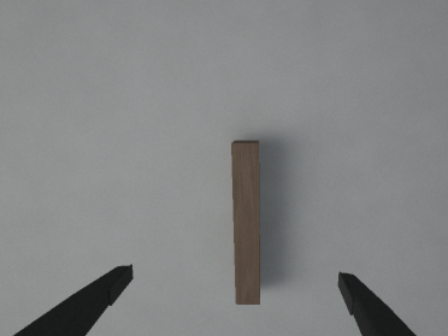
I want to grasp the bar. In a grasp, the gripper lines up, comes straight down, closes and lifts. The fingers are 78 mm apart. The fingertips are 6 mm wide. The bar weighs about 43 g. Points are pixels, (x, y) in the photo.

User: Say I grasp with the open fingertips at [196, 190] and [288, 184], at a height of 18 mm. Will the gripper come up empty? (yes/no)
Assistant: no
